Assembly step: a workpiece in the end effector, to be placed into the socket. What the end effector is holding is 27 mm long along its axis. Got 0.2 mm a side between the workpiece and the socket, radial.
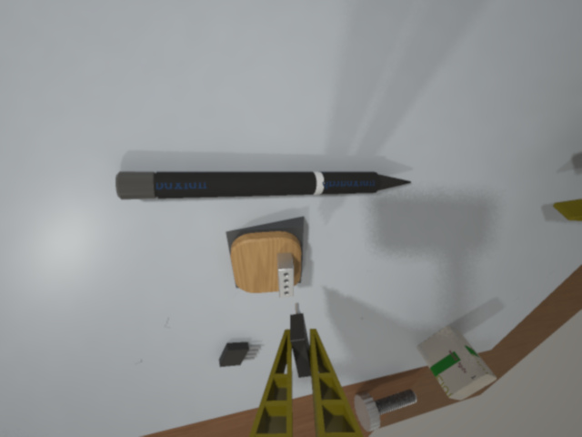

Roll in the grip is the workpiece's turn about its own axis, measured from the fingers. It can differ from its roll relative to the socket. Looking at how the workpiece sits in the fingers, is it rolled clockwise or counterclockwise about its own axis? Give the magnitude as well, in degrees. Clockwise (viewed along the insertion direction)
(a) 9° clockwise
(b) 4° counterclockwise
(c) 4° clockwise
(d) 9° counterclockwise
d
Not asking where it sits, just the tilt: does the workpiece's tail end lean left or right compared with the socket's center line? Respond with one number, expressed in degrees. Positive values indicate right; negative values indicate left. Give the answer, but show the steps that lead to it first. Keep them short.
Tip at (299, 316)
20 mm back along its center line: (301, 346)
If it were straight, that would be at (304, 354)
The difference has a component of 2.9 px left
At about 2.21 px/mm, that's 2.9 / 2.21 = 1.3 mm
Its tail end leans asin(1.3 / 20) = 4° that way, so its tip points right
Answer: -4
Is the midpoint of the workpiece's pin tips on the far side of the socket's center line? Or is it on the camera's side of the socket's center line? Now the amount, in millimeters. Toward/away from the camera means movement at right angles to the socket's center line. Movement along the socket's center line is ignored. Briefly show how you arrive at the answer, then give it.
Tip at (299, 316), socket at (286, 284)
Gap along the axis ≈ 13.8 mm
Pushed straight in, it lands at (296, 293)
Its miss has a component of 10.8 px away from the camera
Scale that way ≈ 1.16 px/mm
Offset = 10.8 / 1.16 = 9.3 mm
Answer: 9.3 mm to the far side
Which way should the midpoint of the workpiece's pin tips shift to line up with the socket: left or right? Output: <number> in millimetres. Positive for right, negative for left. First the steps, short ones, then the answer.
Tip at (299, 316), socket at (286, 284)
Gap along the axis ≈ 13.8 mm
Pushed straight in, it lands at (296, 293)
Its miss has a component of 8.9 px right
Scale that way ≈ 1.87 px/mm
Offset = 8.9 / 1.87 = 4.8 mm
Answer: -4.8
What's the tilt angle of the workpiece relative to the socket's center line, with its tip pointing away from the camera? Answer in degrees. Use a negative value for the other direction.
18
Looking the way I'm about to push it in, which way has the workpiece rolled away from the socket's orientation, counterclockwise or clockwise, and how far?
Counterclockwise, 9°.
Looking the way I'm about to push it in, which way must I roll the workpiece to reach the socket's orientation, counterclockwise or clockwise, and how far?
Clockwise, 9°.
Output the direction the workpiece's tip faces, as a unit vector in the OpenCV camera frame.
[-0.01, -0.37, 0.93]
